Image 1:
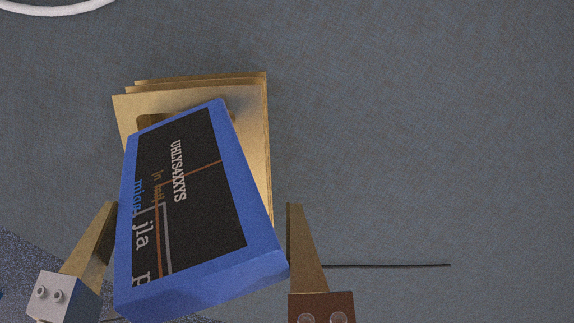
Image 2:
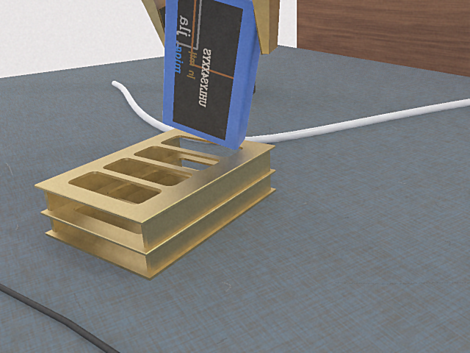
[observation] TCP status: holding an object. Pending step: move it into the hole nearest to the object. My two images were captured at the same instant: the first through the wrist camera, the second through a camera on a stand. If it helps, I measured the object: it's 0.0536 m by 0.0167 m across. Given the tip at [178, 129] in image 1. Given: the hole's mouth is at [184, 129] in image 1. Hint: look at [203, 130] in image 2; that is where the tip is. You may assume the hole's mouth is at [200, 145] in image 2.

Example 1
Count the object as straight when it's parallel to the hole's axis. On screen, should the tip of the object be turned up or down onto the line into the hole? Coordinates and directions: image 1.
down

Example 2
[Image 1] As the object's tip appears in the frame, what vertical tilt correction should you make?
Tip tilted down

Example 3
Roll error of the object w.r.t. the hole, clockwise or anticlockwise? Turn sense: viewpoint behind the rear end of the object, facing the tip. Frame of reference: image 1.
anticlockwise
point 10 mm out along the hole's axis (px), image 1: [179, 137]
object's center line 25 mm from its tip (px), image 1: [181, 157]
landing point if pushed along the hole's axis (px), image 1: [183, 122]
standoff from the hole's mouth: 9.0 mm

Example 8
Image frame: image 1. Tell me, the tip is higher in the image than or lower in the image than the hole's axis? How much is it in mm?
4.0 mm higher

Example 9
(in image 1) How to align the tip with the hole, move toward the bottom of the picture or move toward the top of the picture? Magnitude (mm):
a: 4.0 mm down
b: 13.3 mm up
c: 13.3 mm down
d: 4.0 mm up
a
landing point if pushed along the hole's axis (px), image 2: [204, 143]
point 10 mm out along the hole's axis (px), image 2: [199, 130]
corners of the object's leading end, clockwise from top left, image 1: [126, 137], [221, 97], [231, 122], [140, 159]

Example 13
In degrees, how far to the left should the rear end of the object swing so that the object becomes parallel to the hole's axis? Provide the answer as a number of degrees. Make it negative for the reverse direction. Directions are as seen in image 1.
19

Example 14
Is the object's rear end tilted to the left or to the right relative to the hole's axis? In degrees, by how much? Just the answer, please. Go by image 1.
19° right
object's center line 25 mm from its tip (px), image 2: [206, 97]

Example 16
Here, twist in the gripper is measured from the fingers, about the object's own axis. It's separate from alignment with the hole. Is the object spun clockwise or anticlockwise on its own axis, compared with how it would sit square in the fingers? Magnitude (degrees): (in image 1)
11° anticlockwise
